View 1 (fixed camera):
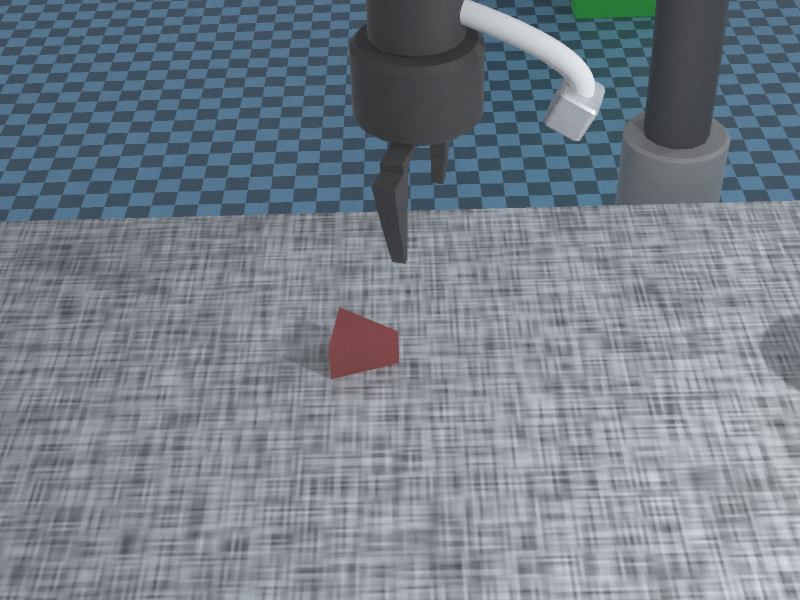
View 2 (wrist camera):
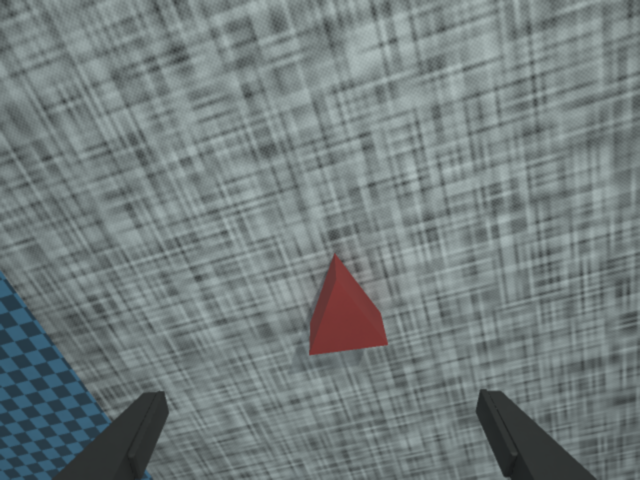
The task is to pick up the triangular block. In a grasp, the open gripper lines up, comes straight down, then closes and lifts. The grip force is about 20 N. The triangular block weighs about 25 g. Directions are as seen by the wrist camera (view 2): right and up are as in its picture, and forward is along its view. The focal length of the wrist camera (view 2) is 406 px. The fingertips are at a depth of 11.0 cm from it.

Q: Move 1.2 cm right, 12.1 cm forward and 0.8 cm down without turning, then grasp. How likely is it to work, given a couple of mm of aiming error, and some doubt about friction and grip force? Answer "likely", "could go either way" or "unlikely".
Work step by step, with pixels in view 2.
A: Open fingertips: (268, 330) and (415, 329)
Their height above the table: 1.2 cm
Way in: clear.
The fingers overlap it by 1.7 cm from their tips.
Width at the pads: 4.2 cm
Once gripped, the pads press on it head-on.
Weight: about 25 g
Center of mass: (343, 311), 1.4 cm horizontally from the middle of where it's gripped
The pads can hold that.
Answer: likely
